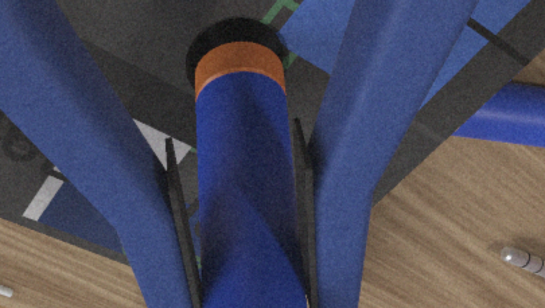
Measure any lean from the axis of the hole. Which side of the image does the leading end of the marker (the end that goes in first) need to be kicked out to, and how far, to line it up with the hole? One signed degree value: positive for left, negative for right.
5°
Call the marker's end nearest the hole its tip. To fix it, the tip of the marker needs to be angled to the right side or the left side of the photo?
It needs to be angled to the left side.
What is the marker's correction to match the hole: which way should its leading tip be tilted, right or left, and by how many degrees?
Left, 5 degrees
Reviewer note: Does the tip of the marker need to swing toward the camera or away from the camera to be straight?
The tip needs to swing 10° away from the camera.
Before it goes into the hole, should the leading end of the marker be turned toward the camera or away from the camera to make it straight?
away
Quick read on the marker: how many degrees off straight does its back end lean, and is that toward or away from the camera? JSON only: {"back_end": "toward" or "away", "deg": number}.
{"back_end": "away", "deg": 10}
